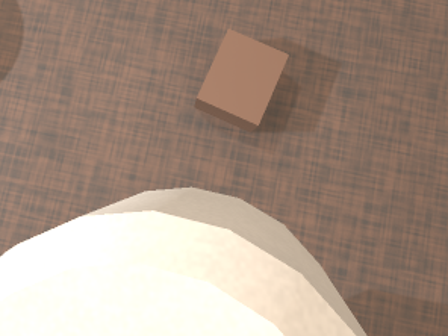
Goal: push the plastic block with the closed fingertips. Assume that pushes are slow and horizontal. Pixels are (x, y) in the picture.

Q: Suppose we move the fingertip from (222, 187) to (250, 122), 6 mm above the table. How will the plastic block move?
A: It slides, and turns counterclockwise by about 15° (seen from above).

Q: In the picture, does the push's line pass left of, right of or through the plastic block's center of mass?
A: Right of it

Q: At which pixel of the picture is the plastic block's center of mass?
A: (239, 82)
